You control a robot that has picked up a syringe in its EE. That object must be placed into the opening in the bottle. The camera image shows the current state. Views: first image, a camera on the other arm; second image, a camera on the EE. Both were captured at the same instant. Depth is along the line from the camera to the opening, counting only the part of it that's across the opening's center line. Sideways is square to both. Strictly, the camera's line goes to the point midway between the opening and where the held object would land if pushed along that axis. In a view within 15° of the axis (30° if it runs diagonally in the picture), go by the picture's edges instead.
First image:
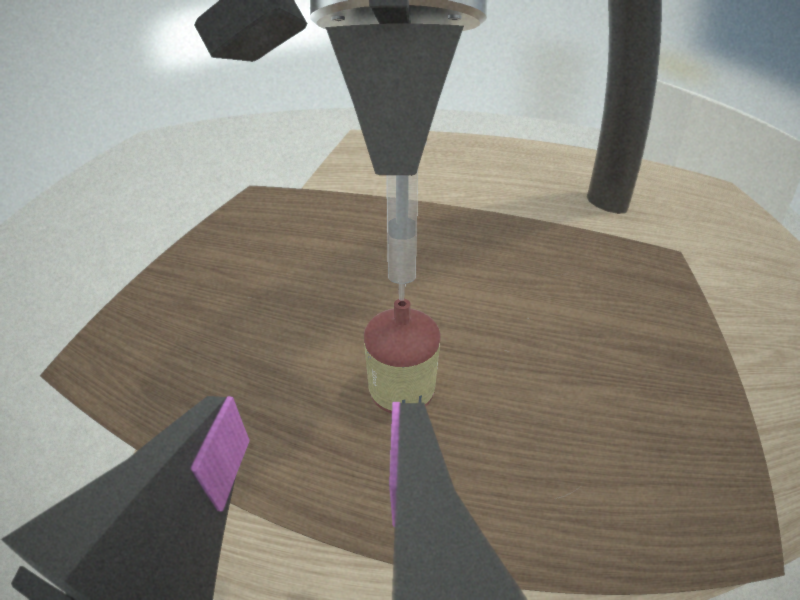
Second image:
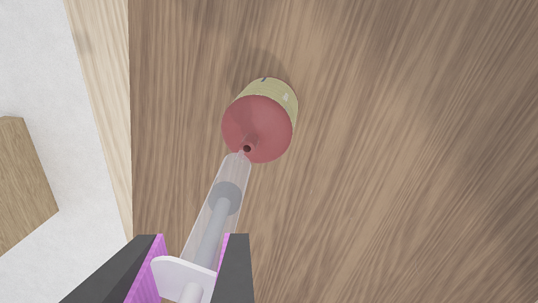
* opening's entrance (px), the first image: (402, 303)
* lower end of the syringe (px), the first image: (401, 299)
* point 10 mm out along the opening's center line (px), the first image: (402, 289)
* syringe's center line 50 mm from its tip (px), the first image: (402, 211)
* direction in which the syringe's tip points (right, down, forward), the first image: [-0.01, 0.82, 0.57]
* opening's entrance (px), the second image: (247, 148)
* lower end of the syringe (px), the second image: (241, 152)
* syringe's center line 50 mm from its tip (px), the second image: (220, 212)
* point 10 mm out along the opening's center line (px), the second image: (242, 157)
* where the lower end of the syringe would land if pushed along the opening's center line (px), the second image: (243, 148)
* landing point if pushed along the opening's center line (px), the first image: (401, 305)
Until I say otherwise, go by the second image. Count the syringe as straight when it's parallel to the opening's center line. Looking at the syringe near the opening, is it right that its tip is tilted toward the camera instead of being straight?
No
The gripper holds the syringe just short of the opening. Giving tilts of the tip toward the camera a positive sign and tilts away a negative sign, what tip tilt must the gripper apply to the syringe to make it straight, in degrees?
+2.7°
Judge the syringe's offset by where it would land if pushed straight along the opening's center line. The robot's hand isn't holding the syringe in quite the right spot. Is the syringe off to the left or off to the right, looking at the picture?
It's off to the left.
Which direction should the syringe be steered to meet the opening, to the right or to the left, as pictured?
It should be steered to the right.
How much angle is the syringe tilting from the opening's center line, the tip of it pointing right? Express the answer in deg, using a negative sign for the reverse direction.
-4.6
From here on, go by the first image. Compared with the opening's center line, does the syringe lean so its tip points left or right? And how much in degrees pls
0.0 degrees
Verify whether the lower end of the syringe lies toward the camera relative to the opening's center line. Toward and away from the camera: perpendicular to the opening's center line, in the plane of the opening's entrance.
yes
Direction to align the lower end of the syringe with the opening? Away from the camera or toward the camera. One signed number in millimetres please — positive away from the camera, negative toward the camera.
+1.9
